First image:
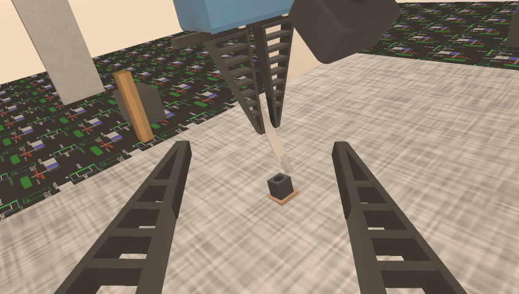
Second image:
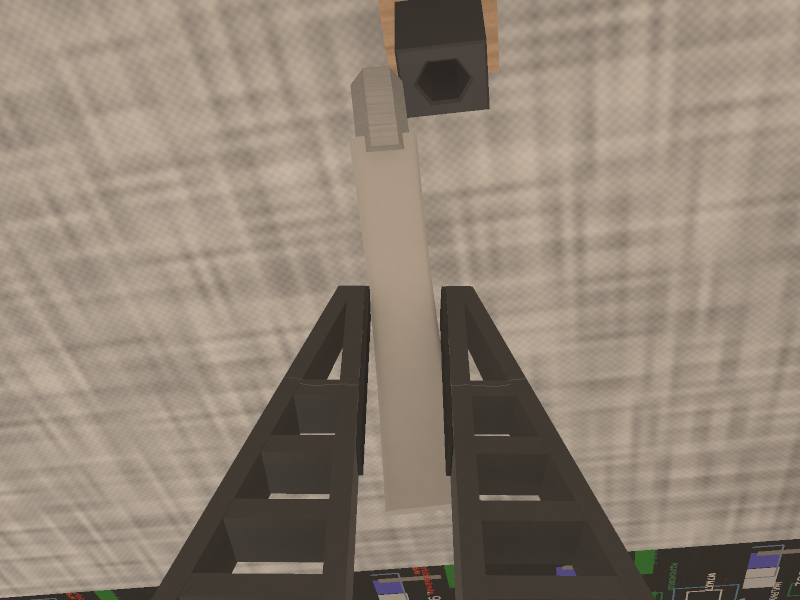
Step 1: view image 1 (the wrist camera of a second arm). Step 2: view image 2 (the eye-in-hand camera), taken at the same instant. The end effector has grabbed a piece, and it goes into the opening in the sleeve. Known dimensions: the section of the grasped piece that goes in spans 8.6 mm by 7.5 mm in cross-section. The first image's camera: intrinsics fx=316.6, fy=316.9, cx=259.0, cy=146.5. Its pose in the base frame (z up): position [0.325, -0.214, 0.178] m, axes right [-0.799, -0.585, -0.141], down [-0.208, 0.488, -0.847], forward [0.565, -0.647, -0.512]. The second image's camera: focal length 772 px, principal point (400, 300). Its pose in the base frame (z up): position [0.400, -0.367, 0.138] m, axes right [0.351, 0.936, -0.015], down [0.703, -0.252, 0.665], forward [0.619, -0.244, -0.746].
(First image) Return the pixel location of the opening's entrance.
(278, 178)

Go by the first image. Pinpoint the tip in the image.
(289, 171)

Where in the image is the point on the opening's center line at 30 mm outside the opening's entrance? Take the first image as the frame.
(270, 146)

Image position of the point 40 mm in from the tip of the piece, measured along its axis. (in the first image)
(268, 130)

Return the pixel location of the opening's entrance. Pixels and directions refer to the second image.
(443, 82)

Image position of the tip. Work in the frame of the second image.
(376, 81)

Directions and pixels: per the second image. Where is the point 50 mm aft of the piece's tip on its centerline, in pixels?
(409, 367)

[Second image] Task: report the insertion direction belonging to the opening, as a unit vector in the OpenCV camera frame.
[0.00, -0.77, 0.64]

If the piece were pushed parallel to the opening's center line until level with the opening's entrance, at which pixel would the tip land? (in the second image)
(376, 76)

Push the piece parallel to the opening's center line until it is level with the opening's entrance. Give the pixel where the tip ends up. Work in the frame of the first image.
(289, 172)

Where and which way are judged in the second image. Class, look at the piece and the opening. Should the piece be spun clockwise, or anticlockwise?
anticlockwise

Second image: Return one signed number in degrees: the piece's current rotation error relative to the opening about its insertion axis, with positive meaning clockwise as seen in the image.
7

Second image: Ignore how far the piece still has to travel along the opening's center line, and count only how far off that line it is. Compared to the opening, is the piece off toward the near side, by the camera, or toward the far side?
Toward the near side, 1 mm.

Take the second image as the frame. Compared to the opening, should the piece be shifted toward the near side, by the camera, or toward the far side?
Toward the far side, 1 mm.

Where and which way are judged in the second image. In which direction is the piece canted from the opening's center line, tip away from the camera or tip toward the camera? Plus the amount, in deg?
toward, 17 degrees

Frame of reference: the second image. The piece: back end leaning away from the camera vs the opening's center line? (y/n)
yes

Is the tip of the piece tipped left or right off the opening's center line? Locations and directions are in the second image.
left

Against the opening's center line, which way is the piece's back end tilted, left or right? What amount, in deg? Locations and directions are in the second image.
right, 5 degrees

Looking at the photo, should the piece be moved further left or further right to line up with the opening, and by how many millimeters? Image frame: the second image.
Further right, 11 mm

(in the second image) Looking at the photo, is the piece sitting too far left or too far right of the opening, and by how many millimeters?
Too far left, 11 mm

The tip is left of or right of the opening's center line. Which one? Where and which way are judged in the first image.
right

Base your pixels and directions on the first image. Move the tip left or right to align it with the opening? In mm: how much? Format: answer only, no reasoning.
left, 10 mm
